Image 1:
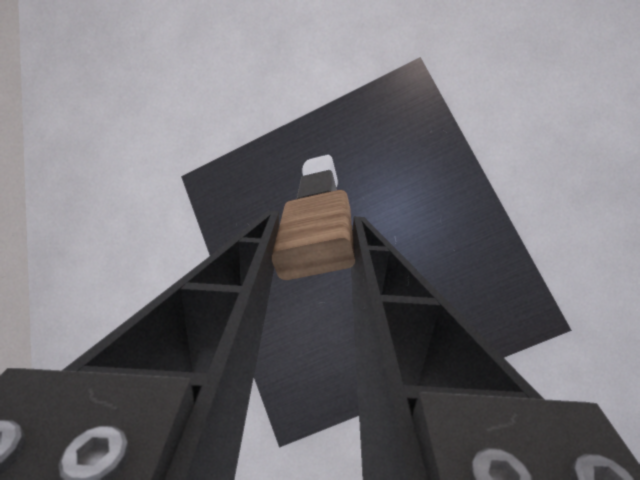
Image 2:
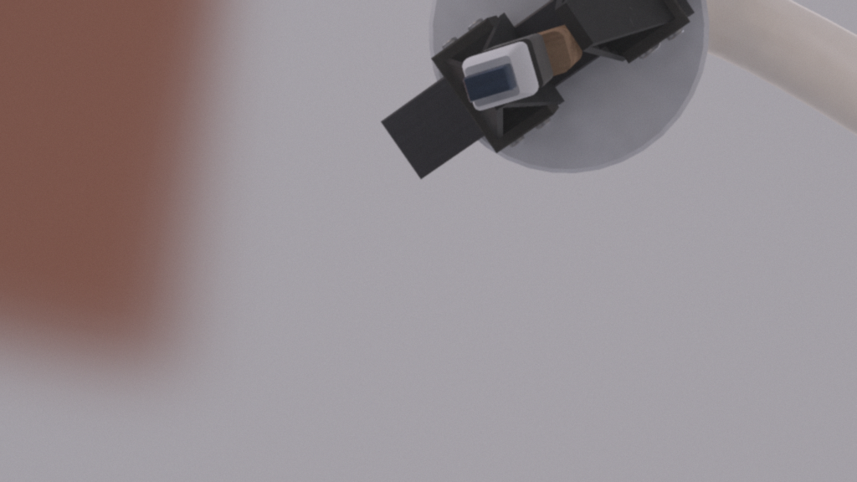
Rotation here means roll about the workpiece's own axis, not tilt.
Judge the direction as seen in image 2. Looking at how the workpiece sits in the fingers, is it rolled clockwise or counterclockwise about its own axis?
Clockwise
